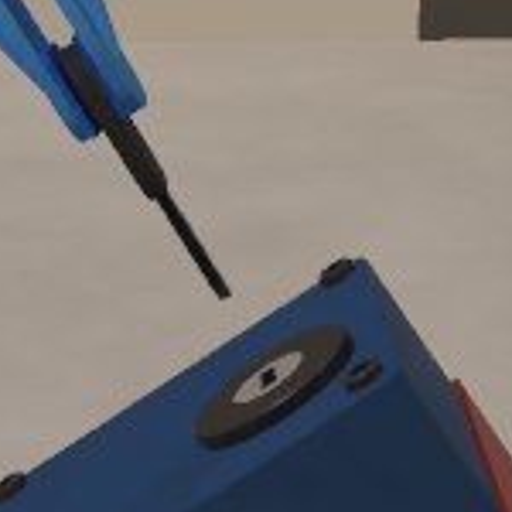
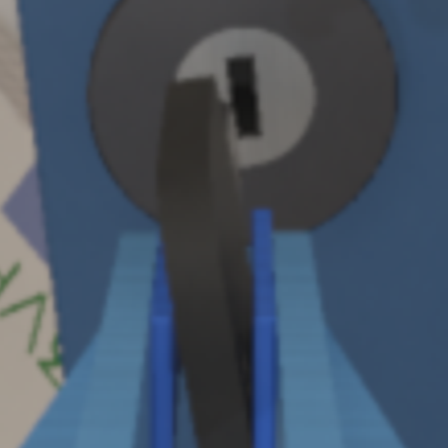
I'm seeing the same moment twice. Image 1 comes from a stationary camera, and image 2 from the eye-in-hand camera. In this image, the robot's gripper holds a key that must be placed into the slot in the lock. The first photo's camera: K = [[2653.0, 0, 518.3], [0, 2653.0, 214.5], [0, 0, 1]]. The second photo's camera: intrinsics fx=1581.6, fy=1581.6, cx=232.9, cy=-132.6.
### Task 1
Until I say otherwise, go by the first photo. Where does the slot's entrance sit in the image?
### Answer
[268, 378]
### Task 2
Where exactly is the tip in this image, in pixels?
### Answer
[226, 296]
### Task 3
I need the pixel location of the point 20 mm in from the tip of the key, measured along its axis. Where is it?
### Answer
[159, 190]
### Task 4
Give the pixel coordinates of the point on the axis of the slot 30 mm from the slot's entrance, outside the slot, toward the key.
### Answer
[161, 227]
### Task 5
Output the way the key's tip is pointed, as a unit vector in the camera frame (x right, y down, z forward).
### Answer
[0.50, 0.84, 0.21]
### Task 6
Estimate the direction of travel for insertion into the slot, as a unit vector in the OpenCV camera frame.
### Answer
[0.53, 0.80, 0.27]
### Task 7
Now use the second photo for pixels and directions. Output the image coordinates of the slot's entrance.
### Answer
[243, 97]
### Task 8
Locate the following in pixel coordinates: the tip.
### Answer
[223, 131]
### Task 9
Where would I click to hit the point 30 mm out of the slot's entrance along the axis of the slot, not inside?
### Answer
[260, 200]
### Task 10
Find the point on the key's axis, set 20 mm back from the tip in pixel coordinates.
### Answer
[222, 227]
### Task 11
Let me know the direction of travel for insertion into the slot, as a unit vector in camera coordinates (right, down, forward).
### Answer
[-0.04, -0.11, 0.99]
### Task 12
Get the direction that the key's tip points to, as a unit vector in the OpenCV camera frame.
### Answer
[0.00, -0.18, 0.98]
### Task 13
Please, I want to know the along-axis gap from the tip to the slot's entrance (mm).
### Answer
15.2
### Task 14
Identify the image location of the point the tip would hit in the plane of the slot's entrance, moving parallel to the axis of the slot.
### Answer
[219, 86]
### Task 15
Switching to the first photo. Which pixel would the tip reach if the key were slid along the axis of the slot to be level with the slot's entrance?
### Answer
[280, 372]
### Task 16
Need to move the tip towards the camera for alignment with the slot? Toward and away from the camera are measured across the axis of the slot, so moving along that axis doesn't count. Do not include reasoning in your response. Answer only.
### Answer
No
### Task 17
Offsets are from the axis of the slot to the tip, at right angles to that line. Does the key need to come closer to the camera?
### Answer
No.
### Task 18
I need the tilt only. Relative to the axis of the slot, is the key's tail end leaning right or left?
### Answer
Right
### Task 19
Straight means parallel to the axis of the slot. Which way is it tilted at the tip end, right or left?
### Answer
left
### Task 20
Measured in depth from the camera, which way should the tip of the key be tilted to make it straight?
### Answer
Away from the camera
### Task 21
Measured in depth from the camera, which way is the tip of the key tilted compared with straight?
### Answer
Toward the camera
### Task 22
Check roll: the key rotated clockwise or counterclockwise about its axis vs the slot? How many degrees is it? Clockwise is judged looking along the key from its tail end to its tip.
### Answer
3 degrees counterclockwise
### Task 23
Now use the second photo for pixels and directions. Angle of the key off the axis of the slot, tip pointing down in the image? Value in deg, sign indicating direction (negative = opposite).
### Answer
-4
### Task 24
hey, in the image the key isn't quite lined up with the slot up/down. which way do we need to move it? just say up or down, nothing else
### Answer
down
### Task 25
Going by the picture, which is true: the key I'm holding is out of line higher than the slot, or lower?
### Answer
higher
